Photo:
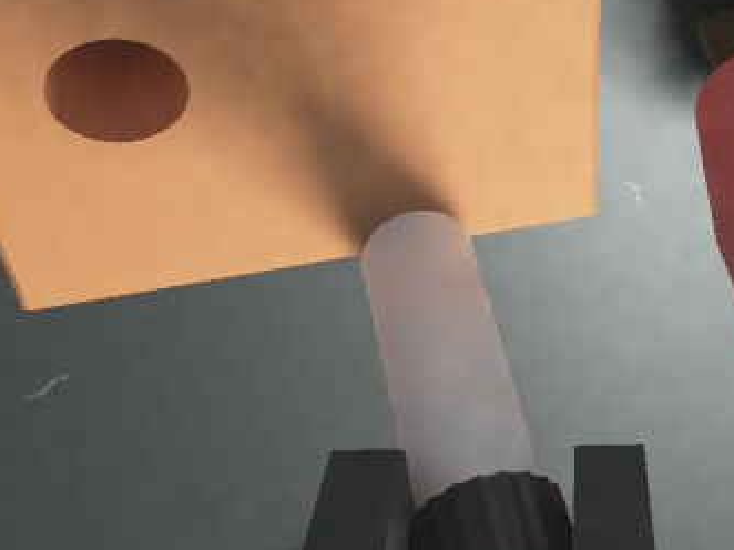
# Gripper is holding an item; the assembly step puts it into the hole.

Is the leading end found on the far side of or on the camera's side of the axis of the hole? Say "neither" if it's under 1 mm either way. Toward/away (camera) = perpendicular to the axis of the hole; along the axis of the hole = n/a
far side
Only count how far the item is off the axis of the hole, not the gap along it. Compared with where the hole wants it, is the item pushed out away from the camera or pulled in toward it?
Pushed out
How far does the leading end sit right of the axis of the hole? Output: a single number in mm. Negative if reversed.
25.0
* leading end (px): [414, 245]
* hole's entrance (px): [117, 92]
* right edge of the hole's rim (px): [189, 86]
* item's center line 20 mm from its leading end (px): [455, 404]
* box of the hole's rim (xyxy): [43, 39, 189, 142]
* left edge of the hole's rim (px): [43, 98]
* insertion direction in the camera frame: [-0.26, -0.66, 0.70]
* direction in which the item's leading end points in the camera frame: [-0.31, -0.65, 0.69]
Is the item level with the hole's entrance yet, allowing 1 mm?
yes
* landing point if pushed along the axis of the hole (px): [414, 242]
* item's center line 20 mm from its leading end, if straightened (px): [444, 407]
